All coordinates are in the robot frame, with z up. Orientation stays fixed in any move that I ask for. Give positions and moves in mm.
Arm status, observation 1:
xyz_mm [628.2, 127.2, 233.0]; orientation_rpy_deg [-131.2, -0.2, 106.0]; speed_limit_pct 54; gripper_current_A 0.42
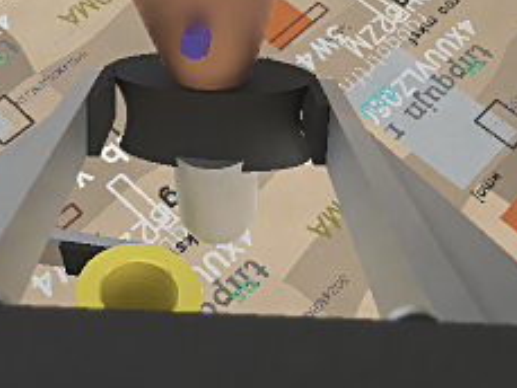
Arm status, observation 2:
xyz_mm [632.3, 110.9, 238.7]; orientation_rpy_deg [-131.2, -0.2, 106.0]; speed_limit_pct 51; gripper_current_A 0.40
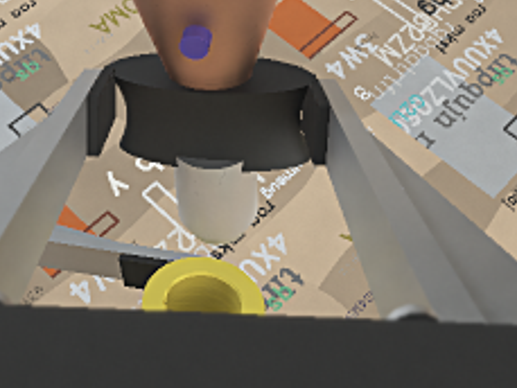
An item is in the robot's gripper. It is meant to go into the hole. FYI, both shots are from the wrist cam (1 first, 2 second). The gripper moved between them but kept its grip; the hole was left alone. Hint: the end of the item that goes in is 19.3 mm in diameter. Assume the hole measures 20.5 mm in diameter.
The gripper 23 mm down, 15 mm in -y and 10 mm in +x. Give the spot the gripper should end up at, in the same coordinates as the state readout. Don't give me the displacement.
[642.3, 95.9, 215.7]

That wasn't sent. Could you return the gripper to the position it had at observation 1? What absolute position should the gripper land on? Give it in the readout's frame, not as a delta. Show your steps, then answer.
Now at [632.3, 110.9, 238.7]
Move by [-4.1, 16.3, -5.7]
x: 632.3 - 4.1 = 628.2
y: 110.9 + 16.3 = 127.2
z: 238.7 - 5.7 = 233.0
Final answer: [628.2, 127.2, 233.0]
